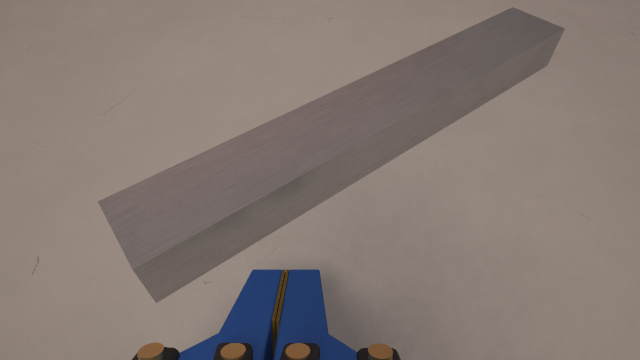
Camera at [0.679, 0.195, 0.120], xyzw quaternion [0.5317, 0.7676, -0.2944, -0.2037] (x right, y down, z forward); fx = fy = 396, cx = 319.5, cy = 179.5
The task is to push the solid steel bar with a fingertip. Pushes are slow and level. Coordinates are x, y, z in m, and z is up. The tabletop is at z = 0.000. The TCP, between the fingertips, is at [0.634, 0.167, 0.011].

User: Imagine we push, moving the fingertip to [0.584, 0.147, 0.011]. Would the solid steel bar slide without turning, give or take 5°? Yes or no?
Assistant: No

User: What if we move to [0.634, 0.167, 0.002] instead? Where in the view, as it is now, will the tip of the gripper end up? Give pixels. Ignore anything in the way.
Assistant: [288, 311]
